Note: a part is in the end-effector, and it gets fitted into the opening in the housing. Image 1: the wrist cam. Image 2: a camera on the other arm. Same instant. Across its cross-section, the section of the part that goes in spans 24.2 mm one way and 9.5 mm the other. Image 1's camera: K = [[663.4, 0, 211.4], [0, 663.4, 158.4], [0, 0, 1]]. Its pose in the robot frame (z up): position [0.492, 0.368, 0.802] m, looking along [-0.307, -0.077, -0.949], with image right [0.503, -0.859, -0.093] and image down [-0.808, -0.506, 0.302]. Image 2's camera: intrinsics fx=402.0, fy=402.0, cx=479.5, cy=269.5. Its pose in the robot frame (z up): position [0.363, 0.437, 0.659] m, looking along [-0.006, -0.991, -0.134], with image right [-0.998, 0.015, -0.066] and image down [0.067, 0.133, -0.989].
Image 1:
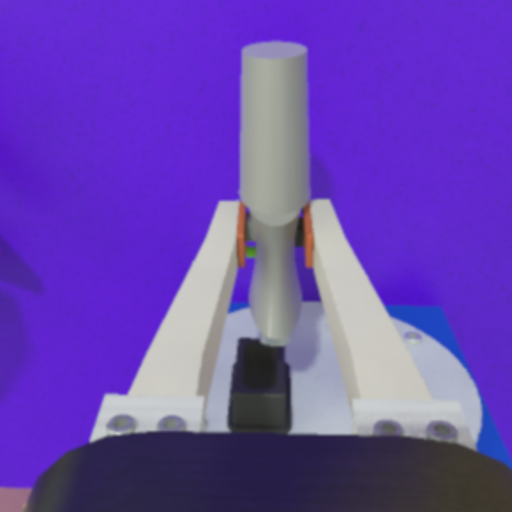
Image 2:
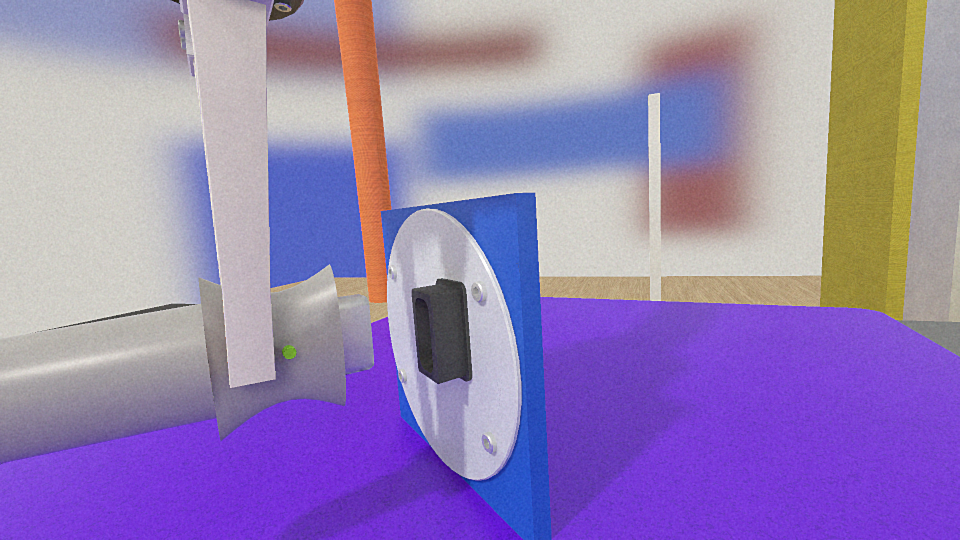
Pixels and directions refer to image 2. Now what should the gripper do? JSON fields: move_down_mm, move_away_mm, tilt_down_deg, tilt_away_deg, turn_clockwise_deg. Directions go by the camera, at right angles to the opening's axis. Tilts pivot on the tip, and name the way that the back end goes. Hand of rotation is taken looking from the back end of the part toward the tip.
{"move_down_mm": 5.5, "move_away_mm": -3.5, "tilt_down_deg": 1, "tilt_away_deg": 0, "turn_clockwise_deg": 1}

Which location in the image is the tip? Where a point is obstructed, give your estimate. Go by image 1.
[275, 323]

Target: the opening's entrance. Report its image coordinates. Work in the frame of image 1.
[260, 363]

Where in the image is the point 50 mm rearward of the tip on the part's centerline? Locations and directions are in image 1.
[274, 168]

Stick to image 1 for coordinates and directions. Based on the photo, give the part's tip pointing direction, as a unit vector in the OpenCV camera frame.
[0.03, 0.95, 0.32]

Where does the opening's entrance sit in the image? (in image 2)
[423, 335]

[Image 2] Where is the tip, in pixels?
[367, 330]

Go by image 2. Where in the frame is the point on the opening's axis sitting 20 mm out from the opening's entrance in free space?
[365, 349]

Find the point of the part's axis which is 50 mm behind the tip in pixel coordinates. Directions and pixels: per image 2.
[176, 367]

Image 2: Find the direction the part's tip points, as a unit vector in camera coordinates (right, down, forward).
[0.84, -0.11, 0.54]

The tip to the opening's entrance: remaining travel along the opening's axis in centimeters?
1.74 cm

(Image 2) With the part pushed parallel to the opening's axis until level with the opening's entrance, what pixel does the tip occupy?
[416, 320]

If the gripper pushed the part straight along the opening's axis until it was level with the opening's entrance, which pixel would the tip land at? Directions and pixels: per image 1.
[275, 372]
